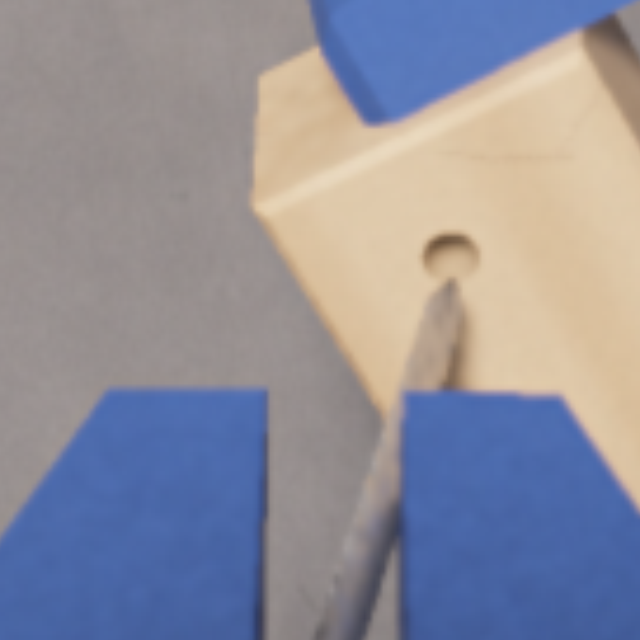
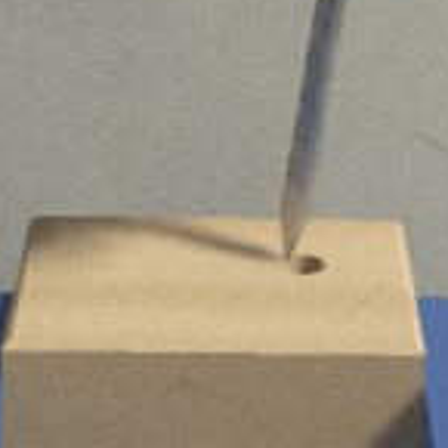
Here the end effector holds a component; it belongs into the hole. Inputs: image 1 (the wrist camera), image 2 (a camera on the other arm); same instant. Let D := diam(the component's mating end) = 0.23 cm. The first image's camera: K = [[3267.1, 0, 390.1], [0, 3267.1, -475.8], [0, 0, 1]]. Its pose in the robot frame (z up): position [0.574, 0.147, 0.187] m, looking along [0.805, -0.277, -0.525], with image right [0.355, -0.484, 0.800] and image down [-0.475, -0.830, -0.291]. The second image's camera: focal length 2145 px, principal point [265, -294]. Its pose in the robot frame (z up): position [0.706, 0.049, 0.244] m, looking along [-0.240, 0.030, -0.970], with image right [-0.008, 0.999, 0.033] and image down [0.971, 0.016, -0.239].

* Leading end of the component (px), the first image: [454, 279]
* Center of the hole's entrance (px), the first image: [451, 257]
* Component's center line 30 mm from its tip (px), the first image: [365, 558]
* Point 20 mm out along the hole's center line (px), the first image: [461, 458]
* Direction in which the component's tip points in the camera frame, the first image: [0.17, -0.24, 0.96]
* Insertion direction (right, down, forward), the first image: [-0.01, -0.31, 0.95]
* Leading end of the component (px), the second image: [287, 259]
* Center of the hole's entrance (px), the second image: [303, 264]
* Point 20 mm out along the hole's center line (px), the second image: [310, 11]
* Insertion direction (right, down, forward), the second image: [-0.02, 0.98, 0.18]
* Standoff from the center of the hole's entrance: 0 mm
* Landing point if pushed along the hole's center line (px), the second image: [287, 261]
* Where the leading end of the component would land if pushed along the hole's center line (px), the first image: [454, 277]
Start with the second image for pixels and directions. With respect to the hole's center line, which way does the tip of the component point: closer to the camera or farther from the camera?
Closer
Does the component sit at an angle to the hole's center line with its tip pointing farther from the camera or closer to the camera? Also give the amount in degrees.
Closer, 7°
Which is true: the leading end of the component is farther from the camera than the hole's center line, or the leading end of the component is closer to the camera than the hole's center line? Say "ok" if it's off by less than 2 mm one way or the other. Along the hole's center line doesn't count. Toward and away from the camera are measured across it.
ok
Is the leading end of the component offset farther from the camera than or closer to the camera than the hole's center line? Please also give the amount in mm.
0 mm
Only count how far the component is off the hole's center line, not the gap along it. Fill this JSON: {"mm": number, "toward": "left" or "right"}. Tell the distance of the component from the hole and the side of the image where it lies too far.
{"mm": 1, "toward": "left"}
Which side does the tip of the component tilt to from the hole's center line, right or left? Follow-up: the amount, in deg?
Left, 8°
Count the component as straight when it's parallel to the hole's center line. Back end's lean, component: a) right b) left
a
